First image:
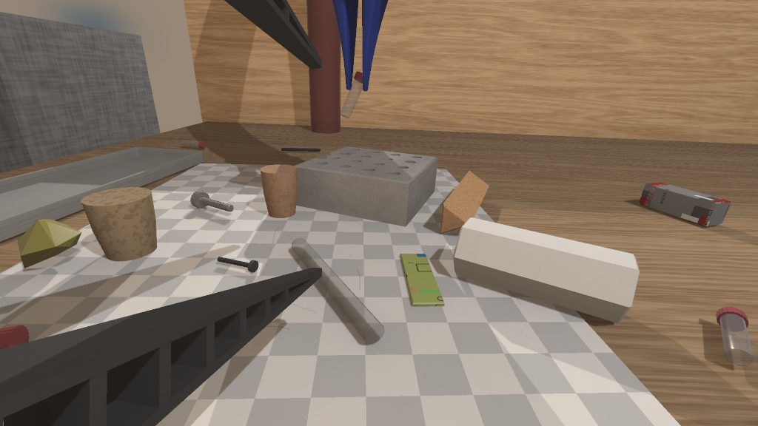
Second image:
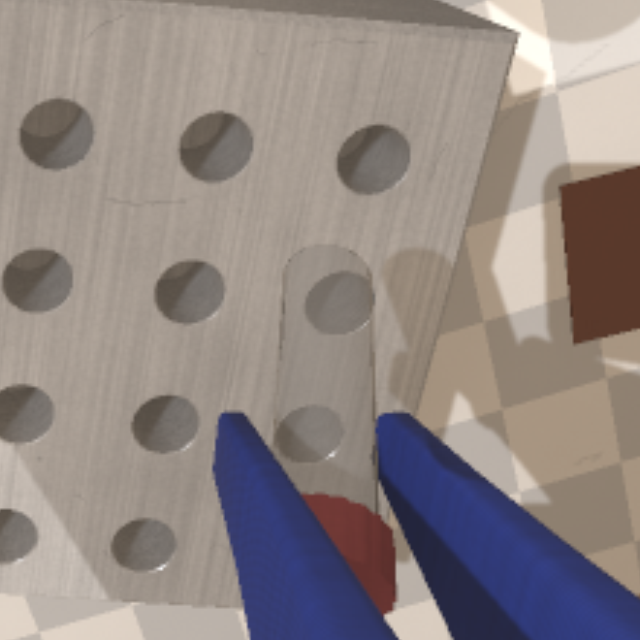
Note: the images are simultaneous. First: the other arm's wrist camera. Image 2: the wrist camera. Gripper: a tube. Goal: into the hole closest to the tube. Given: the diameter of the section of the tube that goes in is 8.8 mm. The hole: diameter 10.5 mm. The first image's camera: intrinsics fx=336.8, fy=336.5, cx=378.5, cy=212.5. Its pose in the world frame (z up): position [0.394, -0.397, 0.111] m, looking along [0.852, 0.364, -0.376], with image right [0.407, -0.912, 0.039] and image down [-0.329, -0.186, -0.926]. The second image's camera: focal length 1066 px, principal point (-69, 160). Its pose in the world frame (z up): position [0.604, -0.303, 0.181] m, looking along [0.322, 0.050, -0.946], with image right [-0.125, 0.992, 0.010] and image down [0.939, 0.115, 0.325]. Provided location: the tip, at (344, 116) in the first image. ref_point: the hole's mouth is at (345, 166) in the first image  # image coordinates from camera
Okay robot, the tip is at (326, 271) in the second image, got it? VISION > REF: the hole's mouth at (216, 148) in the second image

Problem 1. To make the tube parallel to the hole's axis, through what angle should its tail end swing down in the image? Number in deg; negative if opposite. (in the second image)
-20
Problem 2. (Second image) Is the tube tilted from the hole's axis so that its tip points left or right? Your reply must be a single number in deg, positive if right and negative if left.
17
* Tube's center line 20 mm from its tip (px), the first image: (354, 93)
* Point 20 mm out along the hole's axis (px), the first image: (345, 143)
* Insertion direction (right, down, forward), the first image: [-0.04, 0.93, 0.38]
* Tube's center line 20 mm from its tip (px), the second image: (324, 424)
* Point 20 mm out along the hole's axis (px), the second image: (259, 198)
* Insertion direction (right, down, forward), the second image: [-0.01, -0.33, 0.95]
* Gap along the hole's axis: 42.2 mm
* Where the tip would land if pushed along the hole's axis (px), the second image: (219, 145)
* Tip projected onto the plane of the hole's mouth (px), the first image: (344, 166)
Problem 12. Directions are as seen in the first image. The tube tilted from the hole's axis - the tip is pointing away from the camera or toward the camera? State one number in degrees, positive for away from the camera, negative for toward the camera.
-14
